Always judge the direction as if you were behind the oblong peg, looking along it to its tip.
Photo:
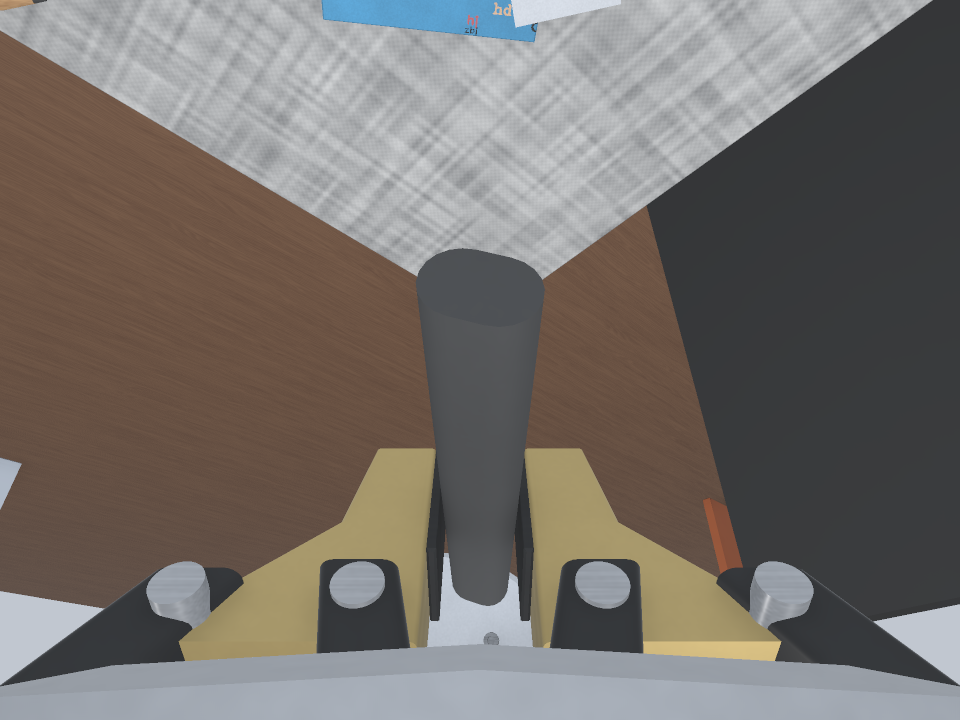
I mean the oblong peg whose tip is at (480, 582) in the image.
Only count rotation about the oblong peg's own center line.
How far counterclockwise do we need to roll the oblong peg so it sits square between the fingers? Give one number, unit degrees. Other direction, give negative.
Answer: 18
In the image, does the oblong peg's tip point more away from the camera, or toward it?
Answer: away
